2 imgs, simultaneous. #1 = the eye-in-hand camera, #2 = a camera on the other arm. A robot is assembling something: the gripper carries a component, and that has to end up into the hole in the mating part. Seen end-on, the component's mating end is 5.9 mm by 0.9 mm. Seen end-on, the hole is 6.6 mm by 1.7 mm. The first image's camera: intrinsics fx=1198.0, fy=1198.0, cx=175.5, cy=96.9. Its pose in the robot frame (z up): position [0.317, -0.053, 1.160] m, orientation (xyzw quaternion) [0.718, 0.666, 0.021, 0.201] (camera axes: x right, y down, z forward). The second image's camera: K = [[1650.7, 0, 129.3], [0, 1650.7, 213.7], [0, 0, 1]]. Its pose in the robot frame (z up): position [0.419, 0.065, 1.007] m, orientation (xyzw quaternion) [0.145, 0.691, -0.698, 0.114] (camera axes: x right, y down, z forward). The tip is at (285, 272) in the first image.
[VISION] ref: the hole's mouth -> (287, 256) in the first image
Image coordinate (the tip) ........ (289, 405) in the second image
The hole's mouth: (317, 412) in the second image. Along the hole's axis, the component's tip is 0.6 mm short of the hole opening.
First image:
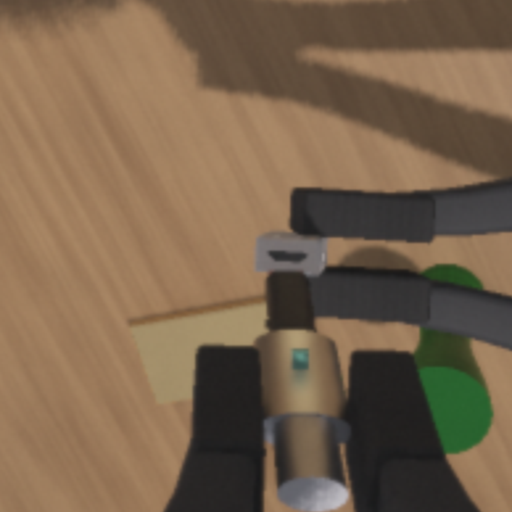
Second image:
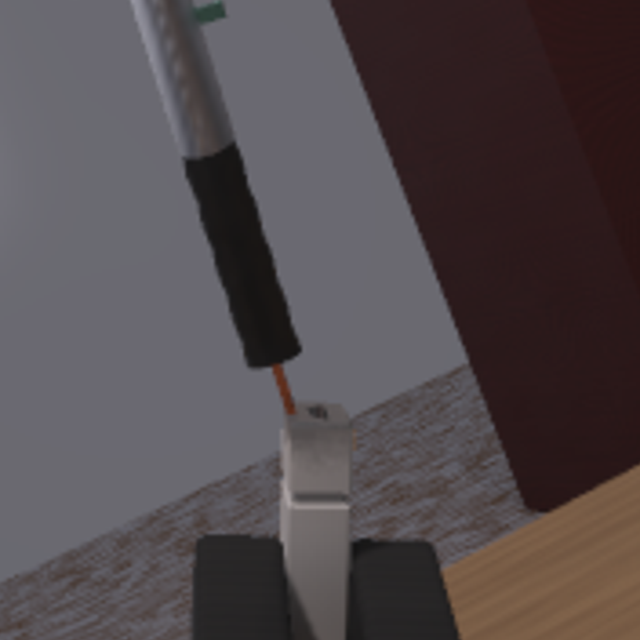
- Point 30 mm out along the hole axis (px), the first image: (269, 270)
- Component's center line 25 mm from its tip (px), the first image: (294, 343)
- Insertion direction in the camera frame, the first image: [0.18, 0.07, 0.98]
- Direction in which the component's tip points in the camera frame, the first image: [0.04, -0.26, 0.96]
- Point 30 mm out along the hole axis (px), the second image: (326, 87)
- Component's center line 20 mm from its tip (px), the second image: (226, 204)
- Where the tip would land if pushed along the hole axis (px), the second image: (289, 411)
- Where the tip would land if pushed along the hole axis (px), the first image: (285, 272)

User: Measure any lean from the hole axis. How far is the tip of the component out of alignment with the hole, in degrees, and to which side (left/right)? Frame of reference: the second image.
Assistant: 18 degrees, right

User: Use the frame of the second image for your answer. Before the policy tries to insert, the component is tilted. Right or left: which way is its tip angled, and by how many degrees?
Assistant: Right, 18 degrees

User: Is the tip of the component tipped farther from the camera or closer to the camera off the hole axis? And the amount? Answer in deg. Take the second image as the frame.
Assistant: 10° farther

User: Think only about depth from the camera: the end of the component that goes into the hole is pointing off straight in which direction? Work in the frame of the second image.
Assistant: Away from the camera

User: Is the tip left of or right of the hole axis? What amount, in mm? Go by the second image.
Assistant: 2.6 mm left
